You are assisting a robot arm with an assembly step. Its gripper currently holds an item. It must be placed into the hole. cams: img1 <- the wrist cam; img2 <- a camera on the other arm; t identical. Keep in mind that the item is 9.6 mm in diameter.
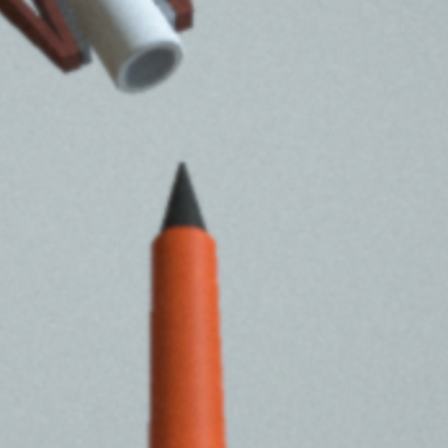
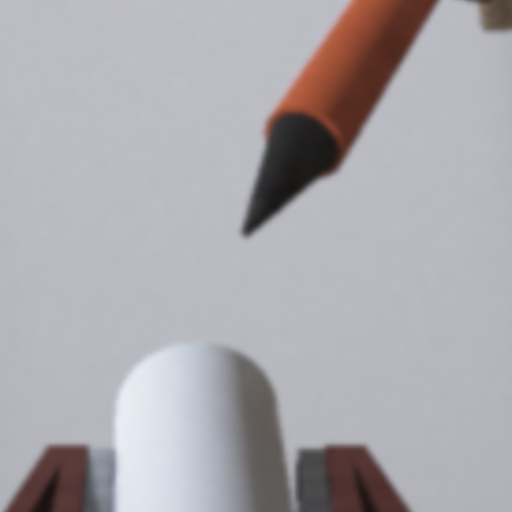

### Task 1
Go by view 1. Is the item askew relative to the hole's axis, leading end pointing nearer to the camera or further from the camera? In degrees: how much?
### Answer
21 degrees further
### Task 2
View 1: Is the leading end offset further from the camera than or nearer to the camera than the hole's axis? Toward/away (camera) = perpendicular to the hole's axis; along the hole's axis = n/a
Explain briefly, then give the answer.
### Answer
View 1: leading end at (181, 163), hole at (150, 68)
View 2: leading end at (245, 234), hole at (197, 409)
Let g be the gap along the axis, d the offset away from view 1's camera, and s the offset to the right in view 1
s ≈ -4.0 mm
In view 1 it looks 15.4 mm out along the axis: 0.85 g + 0.53 d + 0.01 s = 15.4
In view 2 it looks 16.5 mm out along the axis: 0.6 g - 0.75 d + 0.29 s = 16.5
Solving: g = 21.9 mm, d = -6.0 mm
Answer: nearer
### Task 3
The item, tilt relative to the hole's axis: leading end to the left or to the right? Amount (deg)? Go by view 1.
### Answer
22 degrees right
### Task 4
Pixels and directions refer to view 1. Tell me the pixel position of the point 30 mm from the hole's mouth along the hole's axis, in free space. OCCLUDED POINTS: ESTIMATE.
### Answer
(235, 201)
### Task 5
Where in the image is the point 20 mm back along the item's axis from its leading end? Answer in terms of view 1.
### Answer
(183, 267)
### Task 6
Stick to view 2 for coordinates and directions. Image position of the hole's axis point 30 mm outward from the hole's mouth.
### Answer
(186, 235)
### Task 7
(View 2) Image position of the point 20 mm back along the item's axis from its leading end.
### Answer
(315, 125)
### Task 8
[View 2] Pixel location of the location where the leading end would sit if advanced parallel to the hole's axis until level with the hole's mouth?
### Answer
(264, 363)
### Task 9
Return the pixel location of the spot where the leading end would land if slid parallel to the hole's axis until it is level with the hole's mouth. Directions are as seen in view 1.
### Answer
(120, 64)
